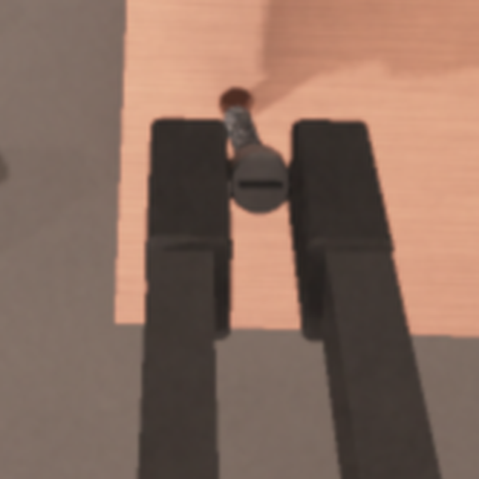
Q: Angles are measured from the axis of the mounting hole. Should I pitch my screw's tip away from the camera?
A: No.
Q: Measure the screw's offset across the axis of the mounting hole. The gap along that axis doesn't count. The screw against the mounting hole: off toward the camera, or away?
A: away
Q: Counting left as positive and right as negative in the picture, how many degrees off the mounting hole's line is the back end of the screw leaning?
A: -4°
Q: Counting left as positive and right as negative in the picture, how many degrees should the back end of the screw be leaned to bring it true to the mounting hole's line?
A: 4°
